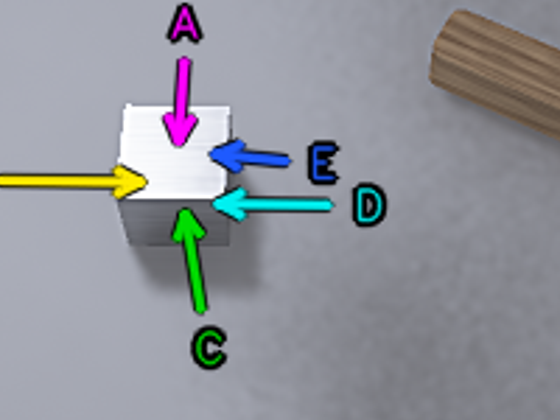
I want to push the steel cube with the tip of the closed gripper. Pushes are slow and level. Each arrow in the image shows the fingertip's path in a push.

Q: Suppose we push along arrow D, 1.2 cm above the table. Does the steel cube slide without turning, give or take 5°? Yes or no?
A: No
